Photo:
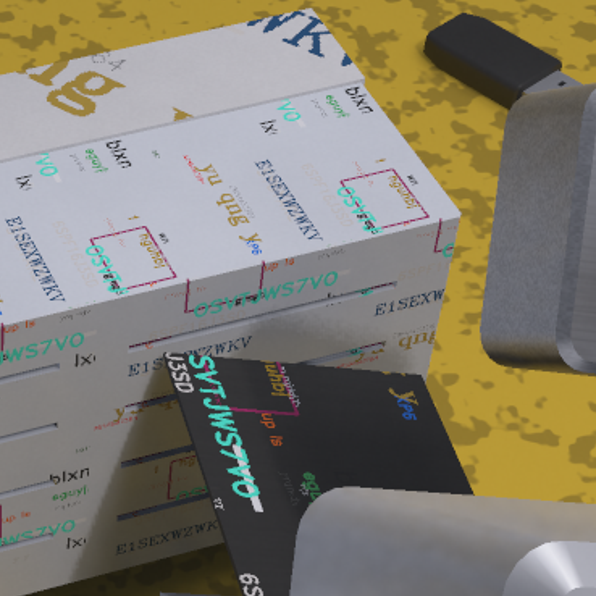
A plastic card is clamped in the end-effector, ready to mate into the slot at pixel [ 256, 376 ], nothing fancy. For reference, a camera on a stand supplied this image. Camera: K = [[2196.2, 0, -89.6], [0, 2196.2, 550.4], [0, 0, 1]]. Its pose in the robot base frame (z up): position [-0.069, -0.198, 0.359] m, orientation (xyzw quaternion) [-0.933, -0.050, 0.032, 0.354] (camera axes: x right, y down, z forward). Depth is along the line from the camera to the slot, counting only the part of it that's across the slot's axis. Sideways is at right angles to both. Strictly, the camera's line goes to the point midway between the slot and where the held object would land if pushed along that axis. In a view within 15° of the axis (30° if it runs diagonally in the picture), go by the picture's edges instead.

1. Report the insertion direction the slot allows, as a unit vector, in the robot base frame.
[-0.42, 0.91, 0.00]

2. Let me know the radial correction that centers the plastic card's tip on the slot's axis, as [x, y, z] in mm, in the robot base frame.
[-4.4, -2.0, -6.4]

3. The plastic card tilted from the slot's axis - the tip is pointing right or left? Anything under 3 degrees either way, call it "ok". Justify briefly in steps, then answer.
Tip at (293,364)
30 mm back along its center line: (337,476)
If it were straight, that would be at (362,471)
The difference has a component of 23.8 px left
At about 5.58 px/mm, that's 23.8 / 5.58 = 4.3 mm
Its rear end leans asin(4.3 / 30) = 8° that way, so its tip points right
Final answer: right

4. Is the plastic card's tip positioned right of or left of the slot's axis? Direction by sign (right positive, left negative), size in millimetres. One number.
7.2

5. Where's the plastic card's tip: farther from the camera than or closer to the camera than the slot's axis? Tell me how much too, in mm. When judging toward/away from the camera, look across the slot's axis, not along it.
closer, 3.4 mm

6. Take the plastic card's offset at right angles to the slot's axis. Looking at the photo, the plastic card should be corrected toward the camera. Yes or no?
No

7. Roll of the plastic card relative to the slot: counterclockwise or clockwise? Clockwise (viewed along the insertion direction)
clockwise

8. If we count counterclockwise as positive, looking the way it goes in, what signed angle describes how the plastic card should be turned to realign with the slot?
16°

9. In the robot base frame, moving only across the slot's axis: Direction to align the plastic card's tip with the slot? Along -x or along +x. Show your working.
Move right ≈ -7.2 mm, along [0.81, 0.37, 0.46]
Move farther from the camera ≈ 3.4 mm, along [0.42, 0.19, -0.89]
x: -7.2 × 0.81 + 3.4 × 0.42 = -4.4 mm
Final answer: -x

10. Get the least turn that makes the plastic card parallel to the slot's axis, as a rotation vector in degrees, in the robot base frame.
[0, 0, 9]
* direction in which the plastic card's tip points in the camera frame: [-0.15, -0.74, 0.66]
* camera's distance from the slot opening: 43.4 cm
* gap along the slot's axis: 5.3 mm
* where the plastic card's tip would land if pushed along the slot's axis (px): (282,346)
